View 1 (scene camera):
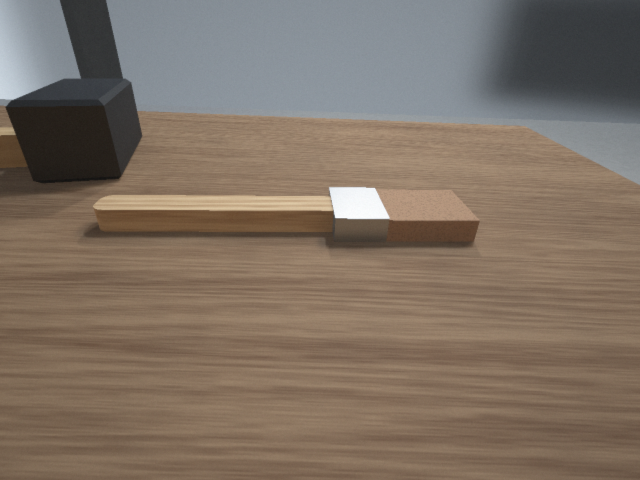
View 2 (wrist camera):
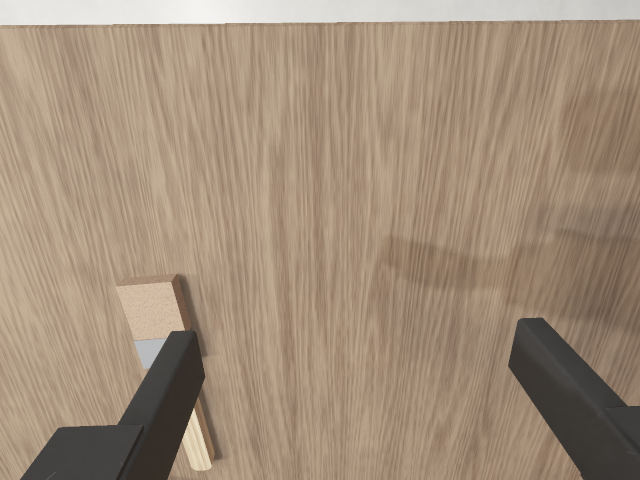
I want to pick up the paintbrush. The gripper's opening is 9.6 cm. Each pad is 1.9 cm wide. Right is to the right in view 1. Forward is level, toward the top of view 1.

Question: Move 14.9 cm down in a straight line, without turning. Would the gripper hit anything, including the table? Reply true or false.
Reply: true
